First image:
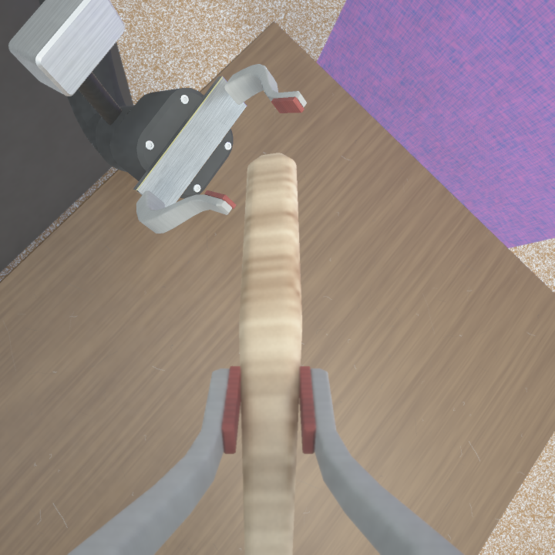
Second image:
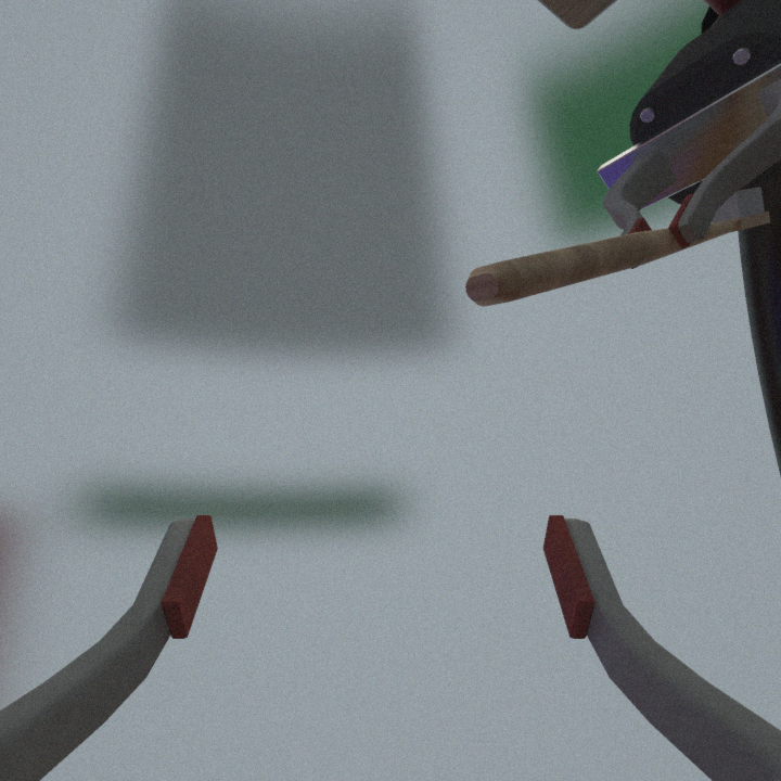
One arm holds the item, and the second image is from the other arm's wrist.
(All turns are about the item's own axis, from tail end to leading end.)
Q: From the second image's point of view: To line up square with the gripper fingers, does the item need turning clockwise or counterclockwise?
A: counterclockwise

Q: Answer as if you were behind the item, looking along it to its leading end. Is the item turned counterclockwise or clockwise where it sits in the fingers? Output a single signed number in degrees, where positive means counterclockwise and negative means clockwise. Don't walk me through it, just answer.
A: +10
